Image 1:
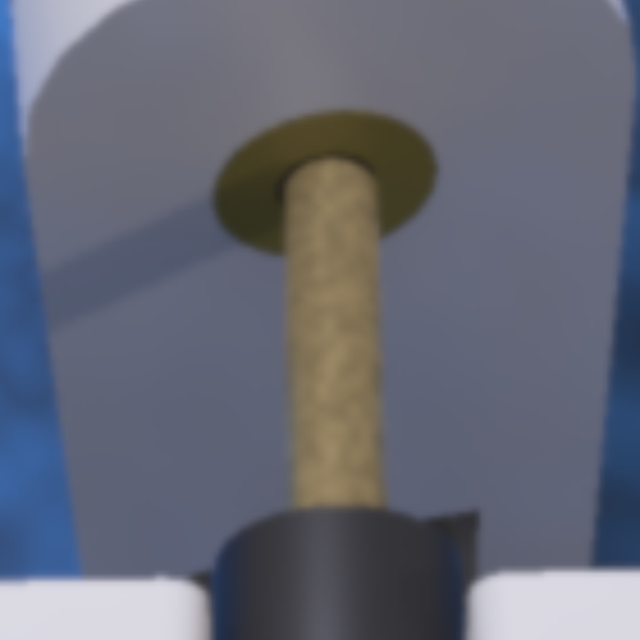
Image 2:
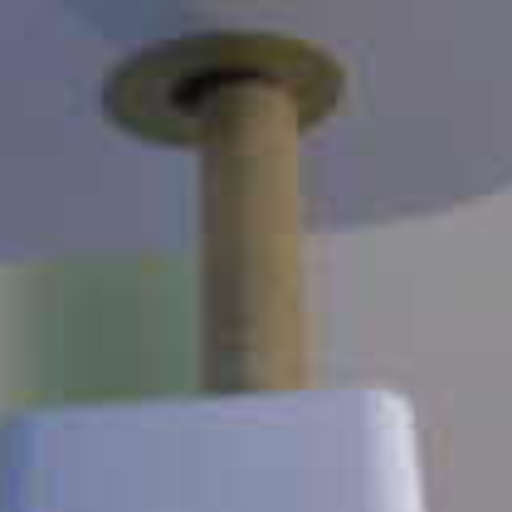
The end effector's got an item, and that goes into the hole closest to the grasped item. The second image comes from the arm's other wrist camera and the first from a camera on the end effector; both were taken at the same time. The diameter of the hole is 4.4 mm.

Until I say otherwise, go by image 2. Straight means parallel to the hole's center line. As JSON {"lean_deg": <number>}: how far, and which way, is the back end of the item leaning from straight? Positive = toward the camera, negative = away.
{"lean_deg": 8.2}

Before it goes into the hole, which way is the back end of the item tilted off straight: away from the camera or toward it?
The back end is tilted 8.2° toward the camera.

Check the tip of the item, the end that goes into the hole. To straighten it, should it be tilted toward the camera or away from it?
Toward the camera

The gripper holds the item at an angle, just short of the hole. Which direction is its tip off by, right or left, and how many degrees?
Right, 2.2 degrees

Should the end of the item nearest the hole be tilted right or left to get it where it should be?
left

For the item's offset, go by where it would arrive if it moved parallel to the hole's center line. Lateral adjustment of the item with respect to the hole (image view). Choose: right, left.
Left

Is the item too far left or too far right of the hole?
right
